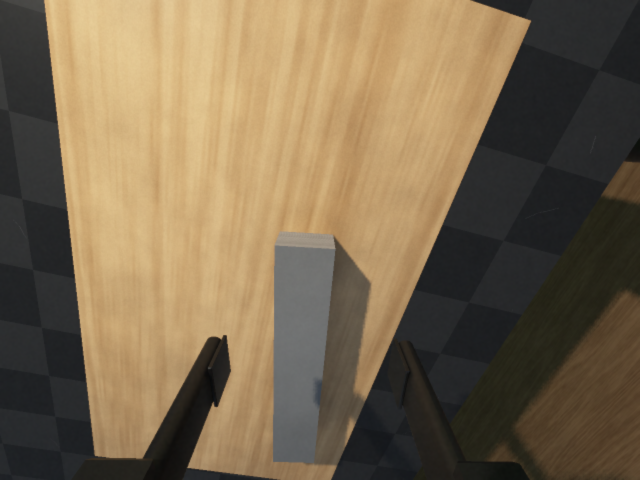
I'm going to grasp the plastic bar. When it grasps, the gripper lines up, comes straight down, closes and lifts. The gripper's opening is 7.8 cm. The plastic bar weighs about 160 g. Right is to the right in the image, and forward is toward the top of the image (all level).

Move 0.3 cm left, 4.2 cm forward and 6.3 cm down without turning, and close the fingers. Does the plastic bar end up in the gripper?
Yes
